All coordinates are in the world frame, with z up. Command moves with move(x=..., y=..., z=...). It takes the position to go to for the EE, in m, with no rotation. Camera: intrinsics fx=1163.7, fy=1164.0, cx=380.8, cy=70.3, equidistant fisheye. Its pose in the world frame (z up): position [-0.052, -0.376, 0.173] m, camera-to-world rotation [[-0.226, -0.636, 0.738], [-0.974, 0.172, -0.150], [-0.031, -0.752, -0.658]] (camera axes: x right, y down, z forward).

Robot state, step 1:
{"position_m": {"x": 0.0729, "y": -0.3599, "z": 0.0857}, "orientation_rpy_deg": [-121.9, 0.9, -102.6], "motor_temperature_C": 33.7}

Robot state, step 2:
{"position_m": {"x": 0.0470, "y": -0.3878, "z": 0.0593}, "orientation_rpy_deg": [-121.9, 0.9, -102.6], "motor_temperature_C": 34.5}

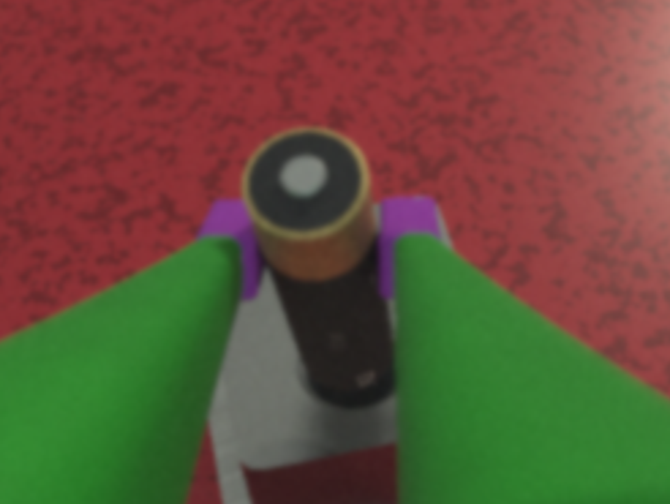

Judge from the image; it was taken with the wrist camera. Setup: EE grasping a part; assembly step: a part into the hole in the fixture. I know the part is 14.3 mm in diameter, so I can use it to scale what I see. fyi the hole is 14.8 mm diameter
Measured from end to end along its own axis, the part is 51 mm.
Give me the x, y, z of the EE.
{"x": 0.0470, "y": -0.3878, "z": 0.0593}
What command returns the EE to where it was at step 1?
move(x=0.0729, y=-0.3599, z=0.0857)
